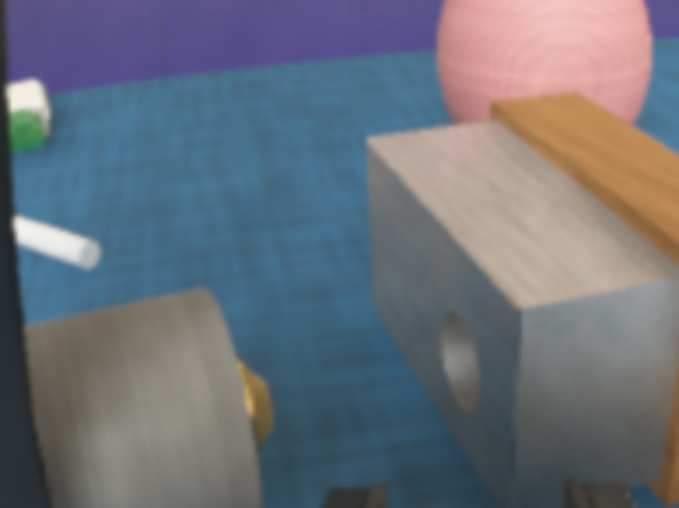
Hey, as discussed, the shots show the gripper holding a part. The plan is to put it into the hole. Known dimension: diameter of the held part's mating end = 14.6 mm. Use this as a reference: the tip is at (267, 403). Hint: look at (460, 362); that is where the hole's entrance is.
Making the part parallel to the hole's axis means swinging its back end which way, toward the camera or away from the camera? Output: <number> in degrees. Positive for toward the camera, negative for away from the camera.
-4
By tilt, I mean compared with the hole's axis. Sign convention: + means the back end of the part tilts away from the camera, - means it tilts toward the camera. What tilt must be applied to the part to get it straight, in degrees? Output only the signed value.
+4
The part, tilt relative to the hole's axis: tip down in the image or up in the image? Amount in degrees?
0°
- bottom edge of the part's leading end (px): (271, 424)
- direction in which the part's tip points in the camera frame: [0.92, -0.19, 0.35]
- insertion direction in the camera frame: [0.94, -0.19, 0.27]
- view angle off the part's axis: 79°
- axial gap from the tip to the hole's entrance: 28.5 mm
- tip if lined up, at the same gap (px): (266, 402)
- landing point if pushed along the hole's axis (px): (460, 362)
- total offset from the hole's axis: 0.1 mm
